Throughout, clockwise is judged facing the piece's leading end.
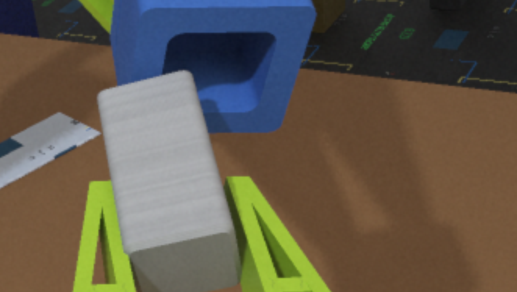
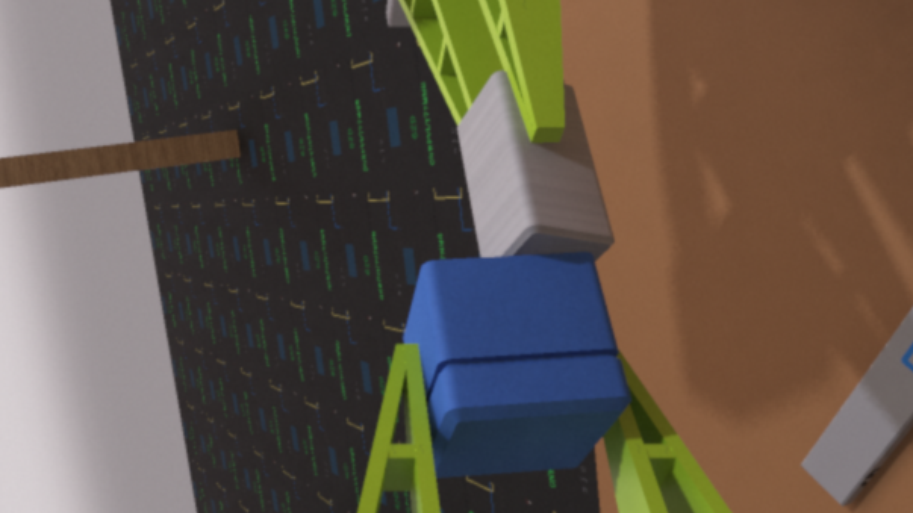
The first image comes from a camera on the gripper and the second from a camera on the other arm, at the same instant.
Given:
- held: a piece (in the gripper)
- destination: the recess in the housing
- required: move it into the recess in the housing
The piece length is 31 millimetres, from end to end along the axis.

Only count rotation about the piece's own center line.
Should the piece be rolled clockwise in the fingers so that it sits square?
no
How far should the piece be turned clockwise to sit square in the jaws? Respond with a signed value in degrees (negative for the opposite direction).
-17
